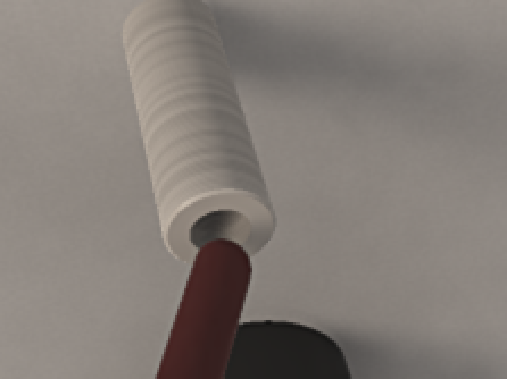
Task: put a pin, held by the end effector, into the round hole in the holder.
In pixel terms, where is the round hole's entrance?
(220, 231)
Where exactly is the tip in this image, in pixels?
(229, 247)
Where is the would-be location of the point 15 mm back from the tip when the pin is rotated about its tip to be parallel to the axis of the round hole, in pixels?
(259, 363)
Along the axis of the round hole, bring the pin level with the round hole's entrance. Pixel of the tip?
(224, 229)
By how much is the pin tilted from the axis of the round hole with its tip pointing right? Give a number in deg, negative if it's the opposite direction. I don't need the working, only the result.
24
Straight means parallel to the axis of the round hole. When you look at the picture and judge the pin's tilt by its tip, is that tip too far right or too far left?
The tip is too far right.
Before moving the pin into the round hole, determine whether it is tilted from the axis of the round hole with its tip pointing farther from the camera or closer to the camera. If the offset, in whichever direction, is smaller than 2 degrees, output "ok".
Farther
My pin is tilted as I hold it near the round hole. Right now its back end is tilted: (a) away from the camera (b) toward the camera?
b
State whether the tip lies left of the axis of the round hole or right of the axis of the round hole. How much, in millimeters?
Right, 1 mm
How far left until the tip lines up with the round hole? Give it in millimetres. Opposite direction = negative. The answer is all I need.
1
